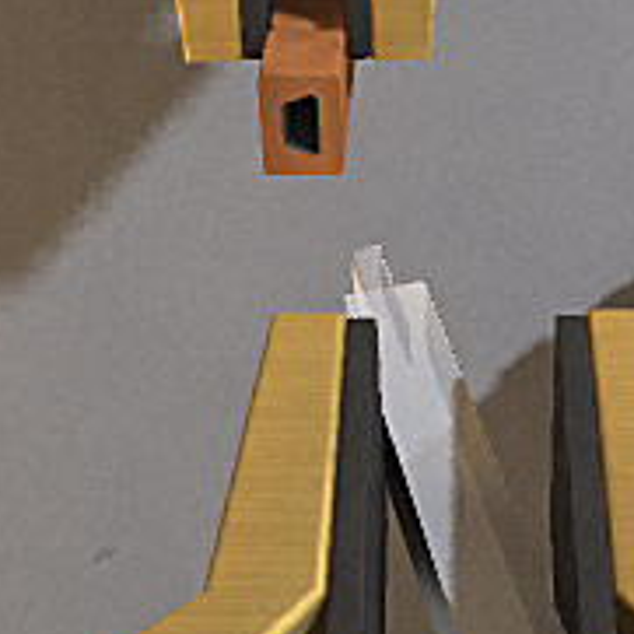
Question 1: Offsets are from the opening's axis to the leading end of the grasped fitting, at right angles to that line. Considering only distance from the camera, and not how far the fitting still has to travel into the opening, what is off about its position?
It is too far from the camera
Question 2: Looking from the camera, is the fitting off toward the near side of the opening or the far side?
Far side
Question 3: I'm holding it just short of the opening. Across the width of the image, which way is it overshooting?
To the right.
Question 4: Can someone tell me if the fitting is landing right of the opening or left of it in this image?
It's landing right of it.
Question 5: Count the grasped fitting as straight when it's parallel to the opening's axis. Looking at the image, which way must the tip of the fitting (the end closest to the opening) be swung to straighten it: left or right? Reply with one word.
right
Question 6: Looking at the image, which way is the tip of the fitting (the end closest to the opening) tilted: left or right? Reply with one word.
left
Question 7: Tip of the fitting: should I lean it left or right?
Right.
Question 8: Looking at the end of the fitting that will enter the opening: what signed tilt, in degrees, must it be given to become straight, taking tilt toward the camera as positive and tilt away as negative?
-3.6°
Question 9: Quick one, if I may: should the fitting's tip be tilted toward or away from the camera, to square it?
Away
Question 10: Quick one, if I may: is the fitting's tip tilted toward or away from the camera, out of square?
Toward
